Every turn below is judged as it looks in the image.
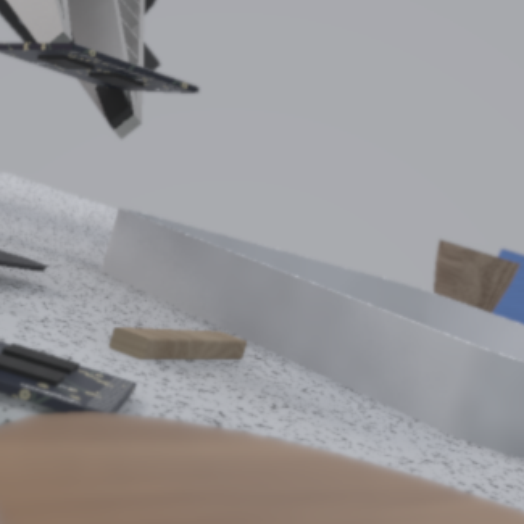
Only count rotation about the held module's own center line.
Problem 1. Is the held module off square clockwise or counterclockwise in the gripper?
Counterclockwise
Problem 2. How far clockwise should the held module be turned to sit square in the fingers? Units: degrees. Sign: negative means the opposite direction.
29
